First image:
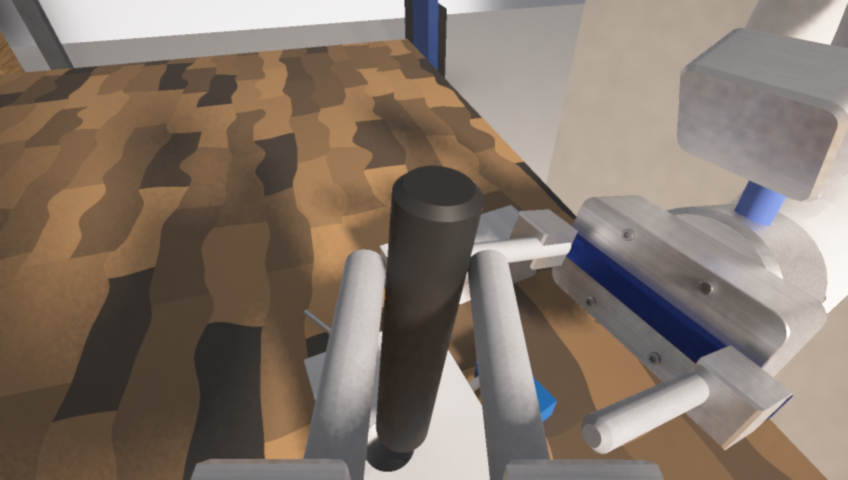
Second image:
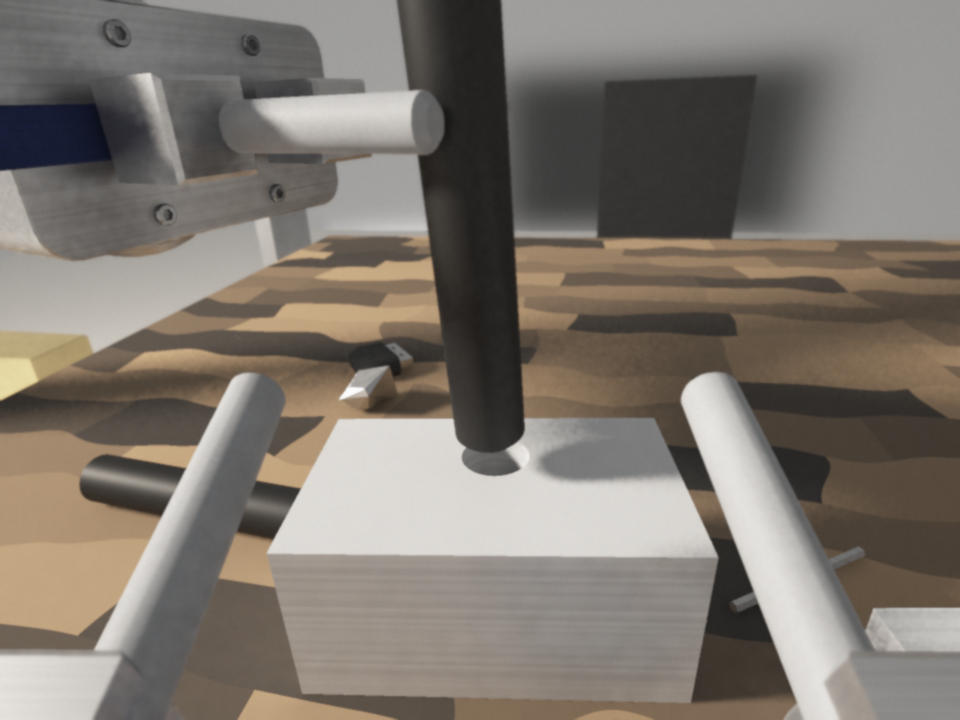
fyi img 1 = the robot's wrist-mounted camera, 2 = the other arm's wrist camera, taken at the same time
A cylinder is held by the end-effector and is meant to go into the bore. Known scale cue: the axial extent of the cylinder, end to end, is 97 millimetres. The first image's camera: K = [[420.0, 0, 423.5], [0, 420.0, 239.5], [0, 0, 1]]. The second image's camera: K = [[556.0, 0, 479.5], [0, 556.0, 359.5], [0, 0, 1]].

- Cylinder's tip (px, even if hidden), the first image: (401, 427)
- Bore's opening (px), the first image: (389, 444)
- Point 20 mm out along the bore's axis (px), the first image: (385, 415)
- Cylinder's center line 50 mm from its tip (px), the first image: (416, 336)
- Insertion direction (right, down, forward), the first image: [0.00, 0.76, 0.65]
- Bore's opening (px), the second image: (495, 455)
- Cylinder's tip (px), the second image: (490, 435)
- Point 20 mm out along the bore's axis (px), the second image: (493, 389)
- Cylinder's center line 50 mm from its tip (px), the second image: (472, 245)
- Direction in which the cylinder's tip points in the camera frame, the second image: [0.08, 0.86, 0.50]
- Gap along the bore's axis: 9.4 mm
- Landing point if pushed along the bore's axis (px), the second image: (491, 466)
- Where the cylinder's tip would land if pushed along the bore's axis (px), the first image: (402, 440)
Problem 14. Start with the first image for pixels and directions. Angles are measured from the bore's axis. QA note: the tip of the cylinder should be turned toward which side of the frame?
Right
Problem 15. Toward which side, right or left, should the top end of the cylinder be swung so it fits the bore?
left
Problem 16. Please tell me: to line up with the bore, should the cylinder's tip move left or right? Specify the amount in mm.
Left, 4.8 mm
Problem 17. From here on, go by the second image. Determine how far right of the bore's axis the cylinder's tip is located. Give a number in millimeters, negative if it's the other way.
-1.1
